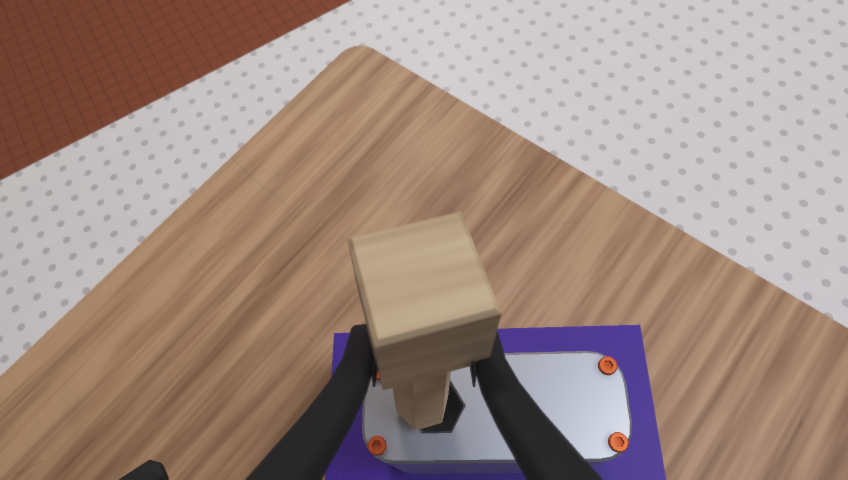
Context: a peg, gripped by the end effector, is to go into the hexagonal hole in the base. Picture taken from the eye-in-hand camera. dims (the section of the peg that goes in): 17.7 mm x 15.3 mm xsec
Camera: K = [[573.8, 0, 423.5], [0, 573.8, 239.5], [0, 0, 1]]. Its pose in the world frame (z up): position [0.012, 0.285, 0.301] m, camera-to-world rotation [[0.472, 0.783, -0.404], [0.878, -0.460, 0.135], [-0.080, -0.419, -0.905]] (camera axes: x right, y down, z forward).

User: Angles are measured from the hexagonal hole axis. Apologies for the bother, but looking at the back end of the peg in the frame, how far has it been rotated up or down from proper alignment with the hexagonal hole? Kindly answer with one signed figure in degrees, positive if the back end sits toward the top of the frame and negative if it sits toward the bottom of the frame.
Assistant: +7°
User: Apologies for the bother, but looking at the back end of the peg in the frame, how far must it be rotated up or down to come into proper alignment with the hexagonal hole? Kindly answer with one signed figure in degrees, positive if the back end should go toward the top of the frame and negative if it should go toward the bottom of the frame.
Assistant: -7°
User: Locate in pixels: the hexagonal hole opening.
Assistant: (435, 406)
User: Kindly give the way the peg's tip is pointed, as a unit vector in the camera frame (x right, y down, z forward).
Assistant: [0.00, 0.53, 0.85]
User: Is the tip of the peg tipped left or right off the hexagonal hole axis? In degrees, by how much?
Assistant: Left, 5°
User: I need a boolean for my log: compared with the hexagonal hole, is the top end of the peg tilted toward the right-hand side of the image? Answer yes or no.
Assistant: yes
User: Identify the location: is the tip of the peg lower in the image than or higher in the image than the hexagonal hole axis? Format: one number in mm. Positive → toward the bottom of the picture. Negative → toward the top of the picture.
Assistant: -1
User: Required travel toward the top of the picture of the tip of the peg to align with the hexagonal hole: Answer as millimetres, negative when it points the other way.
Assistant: -1
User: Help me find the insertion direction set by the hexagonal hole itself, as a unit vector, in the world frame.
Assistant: [0.00, 0.00, -1.00]
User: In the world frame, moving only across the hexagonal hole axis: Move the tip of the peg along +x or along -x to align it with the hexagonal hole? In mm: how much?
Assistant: +x, 3 mm
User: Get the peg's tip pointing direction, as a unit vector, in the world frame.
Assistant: [0.08, -0.13, -0.99]
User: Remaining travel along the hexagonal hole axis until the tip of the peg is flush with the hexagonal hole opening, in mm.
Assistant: Unclear from nearly end-on: about 0 to 14 mm. A side view would help.
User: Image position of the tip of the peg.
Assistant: (422, 403)
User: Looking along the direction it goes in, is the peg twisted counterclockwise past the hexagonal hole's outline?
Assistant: Yes.
